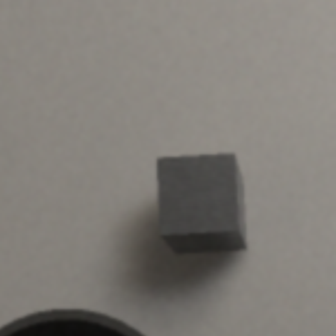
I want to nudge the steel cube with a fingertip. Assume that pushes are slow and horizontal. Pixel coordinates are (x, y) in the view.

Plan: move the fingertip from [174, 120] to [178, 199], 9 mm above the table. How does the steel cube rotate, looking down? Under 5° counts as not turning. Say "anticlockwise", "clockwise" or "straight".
anticlockwise
